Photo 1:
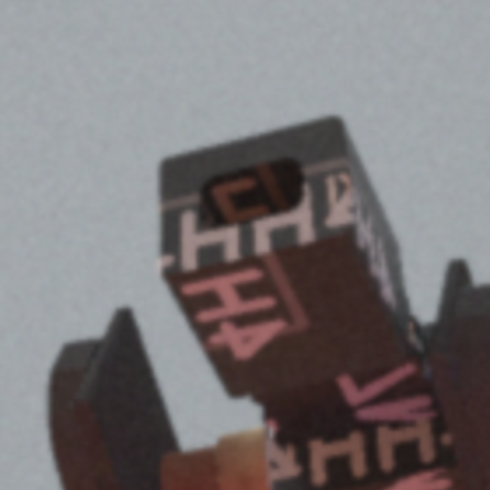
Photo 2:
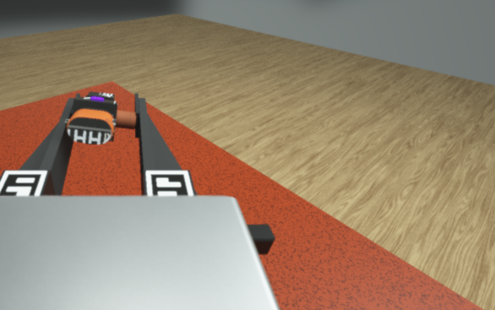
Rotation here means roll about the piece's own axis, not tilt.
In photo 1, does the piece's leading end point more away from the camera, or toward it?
Toward
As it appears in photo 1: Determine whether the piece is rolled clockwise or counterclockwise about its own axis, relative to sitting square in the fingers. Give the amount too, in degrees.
Counterclockwise, 7°
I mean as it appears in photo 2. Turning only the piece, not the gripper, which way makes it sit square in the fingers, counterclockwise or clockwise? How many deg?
Counterclockwise, 7°
